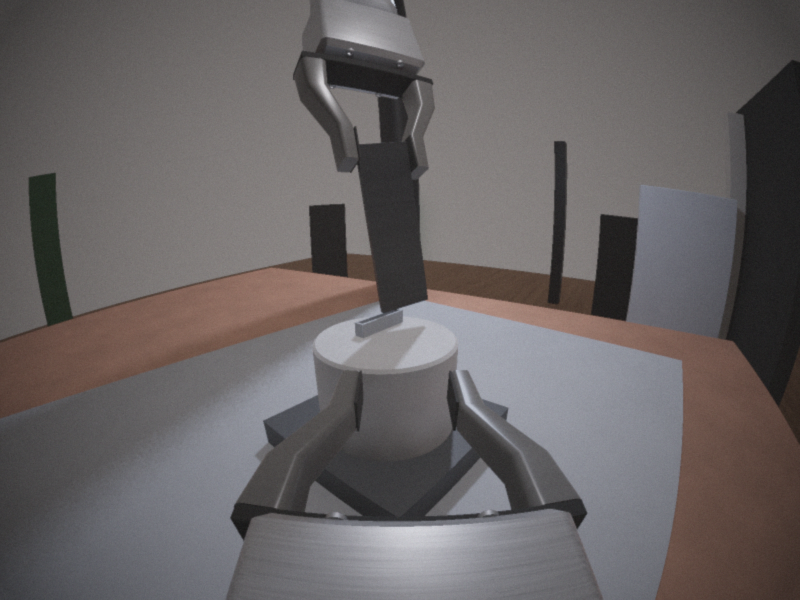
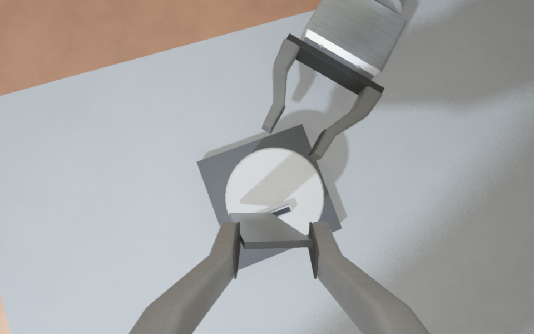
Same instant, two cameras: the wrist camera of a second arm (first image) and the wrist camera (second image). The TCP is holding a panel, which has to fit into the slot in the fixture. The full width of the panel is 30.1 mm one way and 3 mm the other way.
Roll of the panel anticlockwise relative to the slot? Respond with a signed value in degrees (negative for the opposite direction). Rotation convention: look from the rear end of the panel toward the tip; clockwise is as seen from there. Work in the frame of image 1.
-21
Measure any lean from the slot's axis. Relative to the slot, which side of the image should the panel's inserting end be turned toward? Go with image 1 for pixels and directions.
Left
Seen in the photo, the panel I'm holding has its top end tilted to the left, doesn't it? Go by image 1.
Yes
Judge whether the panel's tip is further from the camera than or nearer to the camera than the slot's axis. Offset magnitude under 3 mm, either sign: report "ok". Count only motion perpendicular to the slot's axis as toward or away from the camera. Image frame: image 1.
Further
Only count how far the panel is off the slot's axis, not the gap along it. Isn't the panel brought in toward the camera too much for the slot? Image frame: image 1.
No
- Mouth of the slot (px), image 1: (379, 315)
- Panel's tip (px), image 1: (405, 305)
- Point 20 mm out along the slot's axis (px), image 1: (378, 280)
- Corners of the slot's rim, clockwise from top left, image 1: (357, 322), (395, 308), (400, 309), (362, 323)
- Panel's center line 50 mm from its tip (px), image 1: (392, 219)
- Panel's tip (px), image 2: (249, 214)
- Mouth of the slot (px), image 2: (270, 216)
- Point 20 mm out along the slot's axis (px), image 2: (273, 218)
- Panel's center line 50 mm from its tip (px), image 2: (262, 226)
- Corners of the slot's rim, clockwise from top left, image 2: (250, 221), (289, 206), (291, 211), (252, 226)
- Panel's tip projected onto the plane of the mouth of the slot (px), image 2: (249, 214)
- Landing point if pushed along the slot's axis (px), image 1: (405, 312)
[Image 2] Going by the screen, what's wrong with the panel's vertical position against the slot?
It's high
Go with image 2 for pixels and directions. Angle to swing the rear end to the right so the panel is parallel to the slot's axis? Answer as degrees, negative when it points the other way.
-7
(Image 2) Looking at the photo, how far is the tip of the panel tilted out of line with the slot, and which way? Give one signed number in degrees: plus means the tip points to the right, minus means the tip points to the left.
-7°
